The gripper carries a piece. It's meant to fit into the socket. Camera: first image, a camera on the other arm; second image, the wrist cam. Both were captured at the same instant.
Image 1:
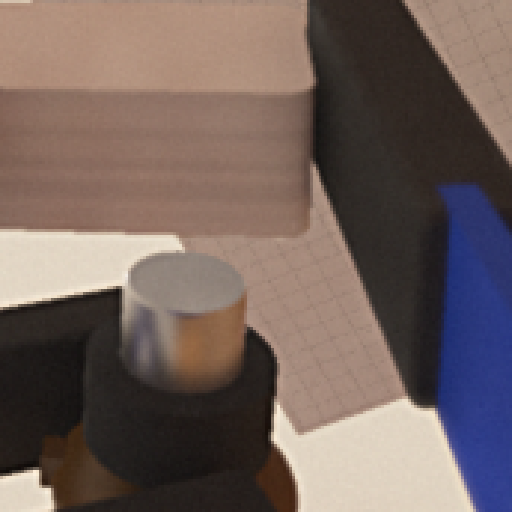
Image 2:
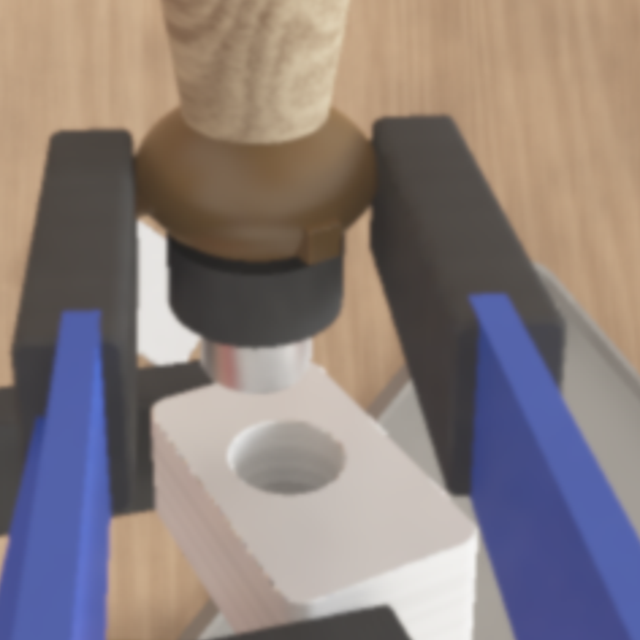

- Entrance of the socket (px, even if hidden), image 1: (137, 181)
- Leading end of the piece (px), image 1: (186, 280)
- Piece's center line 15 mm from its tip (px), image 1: (179, 397)
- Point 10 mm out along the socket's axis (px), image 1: (137, 262)
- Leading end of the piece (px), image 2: (255, 361)
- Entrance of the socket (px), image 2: (287, 455)
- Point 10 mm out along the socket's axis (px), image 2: (286, 388)
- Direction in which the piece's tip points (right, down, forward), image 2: [0.03, 0.92, 0.40]
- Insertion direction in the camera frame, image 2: [0.04, 0.94, 0.35]
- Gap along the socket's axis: 11 mm
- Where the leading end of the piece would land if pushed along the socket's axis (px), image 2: (256, 435)
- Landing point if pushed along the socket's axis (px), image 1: (186, 189)
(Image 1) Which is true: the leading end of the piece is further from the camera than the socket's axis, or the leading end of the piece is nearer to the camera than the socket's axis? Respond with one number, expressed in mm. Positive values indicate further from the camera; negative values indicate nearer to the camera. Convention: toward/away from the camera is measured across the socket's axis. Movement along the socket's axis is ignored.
-2
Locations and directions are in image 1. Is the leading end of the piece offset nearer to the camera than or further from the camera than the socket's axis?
Nearer
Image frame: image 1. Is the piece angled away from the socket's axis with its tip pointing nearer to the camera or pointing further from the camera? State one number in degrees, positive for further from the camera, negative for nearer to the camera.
0
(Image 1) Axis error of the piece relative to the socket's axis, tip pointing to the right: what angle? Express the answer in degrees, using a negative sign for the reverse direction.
3
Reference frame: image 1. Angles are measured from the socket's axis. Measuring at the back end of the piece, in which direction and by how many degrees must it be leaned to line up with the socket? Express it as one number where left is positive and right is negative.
-3°
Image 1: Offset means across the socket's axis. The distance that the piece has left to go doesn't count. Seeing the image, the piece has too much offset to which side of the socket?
The right
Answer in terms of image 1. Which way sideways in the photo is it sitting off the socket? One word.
right
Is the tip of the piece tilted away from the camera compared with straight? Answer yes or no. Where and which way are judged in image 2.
yes
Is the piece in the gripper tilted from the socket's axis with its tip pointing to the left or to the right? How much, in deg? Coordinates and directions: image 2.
1° left
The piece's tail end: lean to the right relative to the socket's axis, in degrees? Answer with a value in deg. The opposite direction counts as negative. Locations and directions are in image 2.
1
